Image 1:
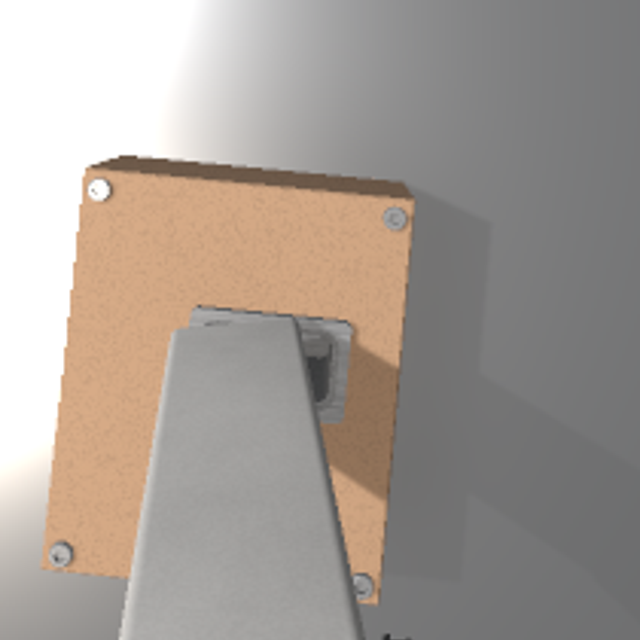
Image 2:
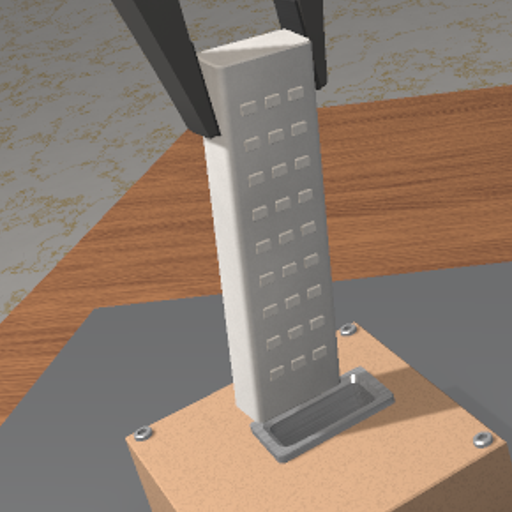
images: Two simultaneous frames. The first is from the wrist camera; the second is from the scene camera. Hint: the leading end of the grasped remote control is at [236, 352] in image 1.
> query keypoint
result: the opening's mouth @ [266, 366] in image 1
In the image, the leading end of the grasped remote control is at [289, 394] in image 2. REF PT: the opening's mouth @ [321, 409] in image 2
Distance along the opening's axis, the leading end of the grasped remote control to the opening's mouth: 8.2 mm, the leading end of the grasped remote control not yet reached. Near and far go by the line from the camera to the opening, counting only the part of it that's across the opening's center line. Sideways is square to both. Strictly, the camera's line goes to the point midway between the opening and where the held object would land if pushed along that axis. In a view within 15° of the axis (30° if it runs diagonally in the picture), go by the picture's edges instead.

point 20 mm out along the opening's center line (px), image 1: [260, 393]
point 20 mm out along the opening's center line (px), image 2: [307, 361]
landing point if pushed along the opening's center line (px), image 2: [295, 413]
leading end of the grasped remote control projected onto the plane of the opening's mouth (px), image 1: [240, 342]

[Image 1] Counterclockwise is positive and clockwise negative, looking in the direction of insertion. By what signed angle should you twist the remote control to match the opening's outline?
-8.4°

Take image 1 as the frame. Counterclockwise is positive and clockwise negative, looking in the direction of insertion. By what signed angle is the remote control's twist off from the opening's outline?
+8.4°

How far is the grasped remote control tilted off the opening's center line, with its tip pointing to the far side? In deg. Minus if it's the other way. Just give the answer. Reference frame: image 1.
-4.2

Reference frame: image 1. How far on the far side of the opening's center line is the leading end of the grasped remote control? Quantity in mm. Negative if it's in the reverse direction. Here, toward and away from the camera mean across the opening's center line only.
-3.9

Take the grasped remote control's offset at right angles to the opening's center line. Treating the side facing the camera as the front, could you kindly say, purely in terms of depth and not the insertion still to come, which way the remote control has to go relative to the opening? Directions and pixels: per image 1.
Toward the back

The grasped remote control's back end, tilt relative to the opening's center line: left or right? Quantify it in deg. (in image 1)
8.9 degrees right

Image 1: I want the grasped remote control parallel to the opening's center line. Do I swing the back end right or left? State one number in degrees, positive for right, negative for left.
-8.9
